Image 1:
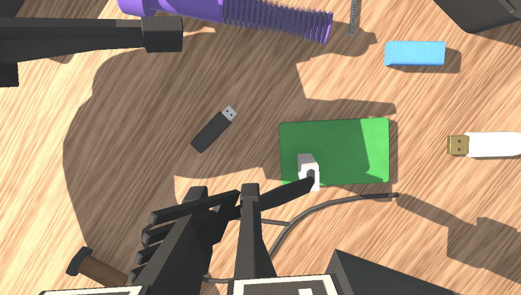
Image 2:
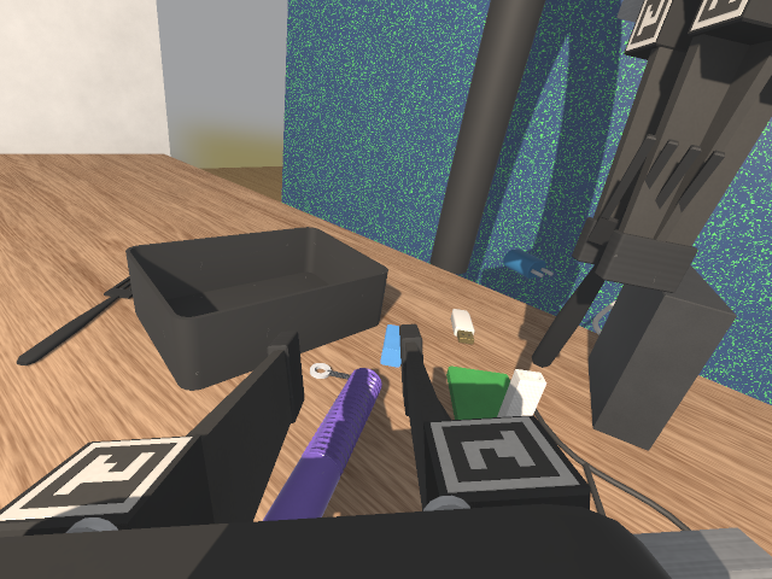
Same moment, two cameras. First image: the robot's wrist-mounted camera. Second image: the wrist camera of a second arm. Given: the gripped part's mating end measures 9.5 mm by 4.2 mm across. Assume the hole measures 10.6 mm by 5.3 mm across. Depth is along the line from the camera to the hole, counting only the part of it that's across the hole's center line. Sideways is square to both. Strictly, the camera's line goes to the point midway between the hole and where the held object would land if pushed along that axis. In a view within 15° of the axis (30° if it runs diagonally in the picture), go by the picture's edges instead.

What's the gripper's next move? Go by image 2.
Tilt the gripped part's back end 6 degrees left and 25 degrees away from the camera, pivoting on its leading end. Roll it 26 degrees counterclockwise, as seen from its back end. Move the gripped part 1 mm left and 1 mm away from the camera. Then slide it straight in.

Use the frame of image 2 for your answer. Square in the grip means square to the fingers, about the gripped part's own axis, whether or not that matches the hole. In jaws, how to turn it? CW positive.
-28°

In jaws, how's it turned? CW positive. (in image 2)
+28°

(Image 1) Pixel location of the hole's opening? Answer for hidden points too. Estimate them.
(311, 178)

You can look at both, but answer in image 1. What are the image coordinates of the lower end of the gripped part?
(310, 183)

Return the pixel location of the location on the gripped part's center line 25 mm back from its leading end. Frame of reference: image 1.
(293, 190)

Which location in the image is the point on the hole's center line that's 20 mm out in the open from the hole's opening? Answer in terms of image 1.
(315, 187)

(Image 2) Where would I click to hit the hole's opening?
(530, 376)

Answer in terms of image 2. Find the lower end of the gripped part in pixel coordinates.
(538, 364)

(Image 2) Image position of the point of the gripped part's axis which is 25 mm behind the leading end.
(556, 337)

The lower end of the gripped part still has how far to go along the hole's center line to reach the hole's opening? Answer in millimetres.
9 mm

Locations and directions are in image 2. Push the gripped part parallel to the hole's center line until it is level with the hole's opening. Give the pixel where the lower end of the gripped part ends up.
(532, 377)

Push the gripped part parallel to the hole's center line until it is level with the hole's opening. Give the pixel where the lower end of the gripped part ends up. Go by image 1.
(309, 180)

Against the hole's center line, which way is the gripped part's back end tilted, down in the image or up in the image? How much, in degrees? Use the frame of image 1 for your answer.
6 degrees up

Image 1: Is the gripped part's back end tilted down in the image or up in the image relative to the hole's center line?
up
